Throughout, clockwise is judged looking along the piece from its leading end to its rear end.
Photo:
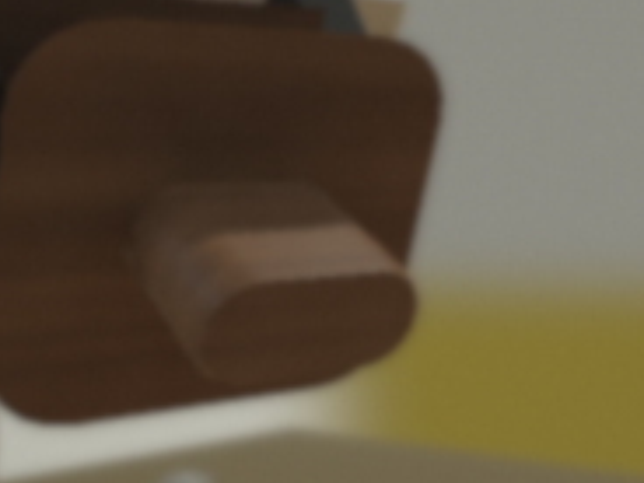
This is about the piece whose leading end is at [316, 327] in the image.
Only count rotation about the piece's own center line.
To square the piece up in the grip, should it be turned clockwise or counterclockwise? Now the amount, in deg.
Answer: Clockwise, 4°
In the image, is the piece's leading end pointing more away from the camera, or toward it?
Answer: Toward
